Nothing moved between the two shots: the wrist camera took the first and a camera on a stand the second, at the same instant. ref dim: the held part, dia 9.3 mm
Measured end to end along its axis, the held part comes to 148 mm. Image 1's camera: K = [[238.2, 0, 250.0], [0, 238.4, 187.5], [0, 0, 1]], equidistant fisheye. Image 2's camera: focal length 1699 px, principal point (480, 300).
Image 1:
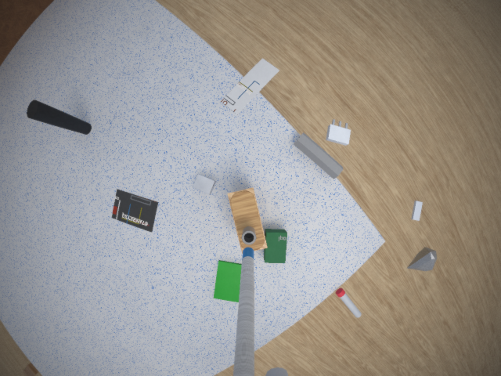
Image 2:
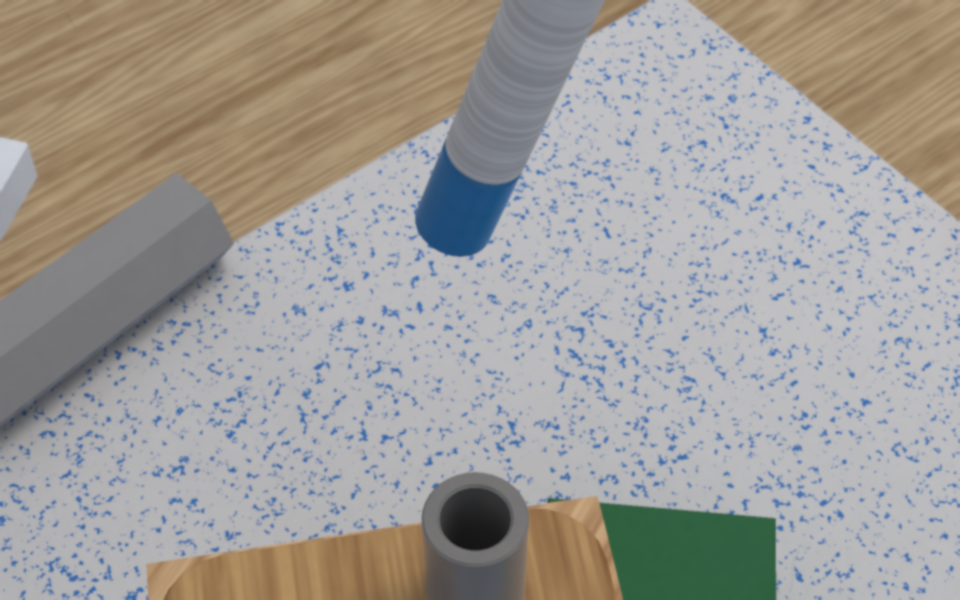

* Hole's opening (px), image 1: (248, 237)
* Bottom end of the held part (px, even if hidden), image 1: (248, 251)
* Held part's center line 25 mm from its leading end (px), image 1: (247, 269)
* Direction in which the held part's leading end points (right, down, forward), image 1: [0.01, -0.27, 0.96]
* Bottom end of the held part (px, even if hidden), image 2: (451, 229)
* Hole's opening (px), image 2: (475, 517)
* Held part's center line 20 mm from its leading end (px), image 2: (499, 121)
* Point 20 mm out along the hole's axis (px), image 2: (475, 446)
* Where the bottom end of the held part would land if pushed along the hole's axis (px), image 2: (455, 516)
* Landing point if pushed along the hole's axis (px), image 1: (248, 235)
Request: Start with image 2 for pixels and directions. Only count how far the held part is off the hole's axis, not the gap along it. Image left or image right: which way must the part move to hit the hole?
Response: Image right
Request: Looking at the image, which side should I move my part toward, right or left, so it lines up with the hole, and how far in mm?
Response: Right, 2.9 mm
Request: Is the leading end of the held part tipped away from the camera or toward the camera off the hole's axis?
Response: Away
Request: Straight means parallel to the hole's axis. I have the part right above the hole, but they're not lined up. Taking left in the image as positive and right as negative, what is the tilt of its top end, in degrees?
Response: -15.6°
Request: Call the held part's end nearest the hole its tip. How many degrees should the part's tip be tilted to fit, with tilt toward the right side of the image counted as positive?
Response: 15.6°
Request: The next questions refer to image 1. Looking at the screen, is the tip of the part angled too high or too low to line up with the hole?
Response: Too high
